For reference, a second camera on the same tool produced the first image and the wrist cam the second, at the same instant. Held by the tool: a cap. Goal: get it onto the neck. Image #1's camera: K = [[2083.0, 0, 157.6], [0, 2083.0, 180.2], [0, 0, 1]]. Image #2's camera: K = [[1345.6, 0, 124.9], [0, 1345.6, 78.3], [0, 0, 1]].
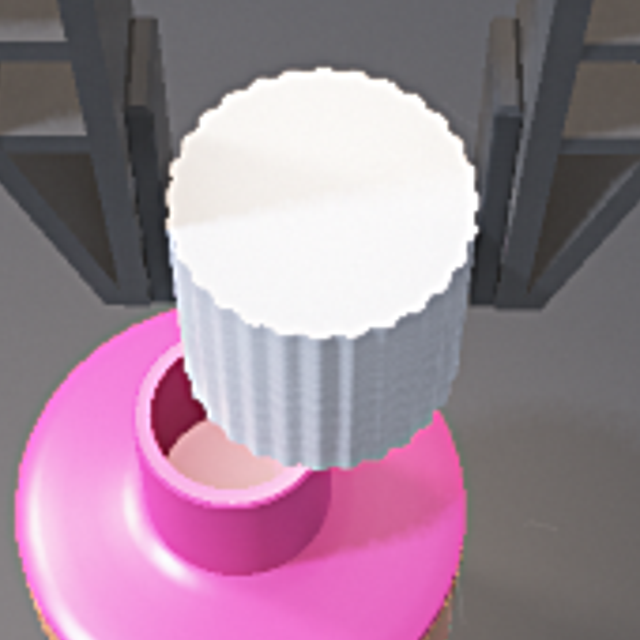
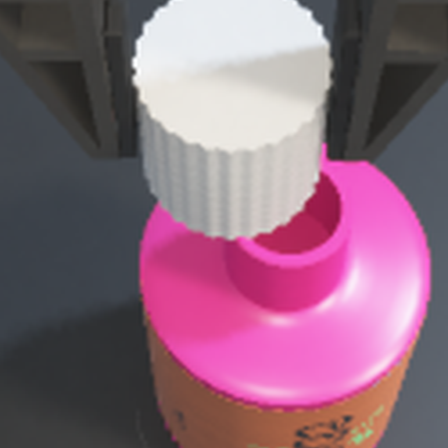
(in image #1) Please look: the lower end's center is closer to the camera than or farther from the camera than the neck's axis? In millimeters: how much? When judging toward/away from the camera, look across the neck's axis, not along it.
0.4 mm closer
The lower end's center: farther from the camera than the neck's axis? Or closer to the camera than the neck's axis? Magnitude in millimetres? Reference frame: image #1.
0.4 mm closer
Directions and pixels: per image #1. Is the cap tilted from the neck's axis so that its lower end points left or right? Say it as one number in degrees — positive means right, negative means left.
0.0
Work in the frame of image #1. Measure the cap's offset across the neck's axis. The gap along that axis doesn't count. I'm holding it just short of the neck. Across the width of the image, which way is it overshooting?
To the right.
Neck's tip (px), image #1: (231, 413)
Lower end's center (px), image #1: (320, 343)
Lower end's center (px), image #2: (231, 158)
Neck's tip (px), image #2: (288, 206)
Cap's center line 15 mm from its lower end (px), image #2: (231, 104)
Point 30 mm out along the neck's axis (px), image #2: (297, 104)
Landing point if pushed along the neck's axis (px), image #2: (231, 205)
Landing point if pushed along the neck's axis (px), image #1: (320, 414)
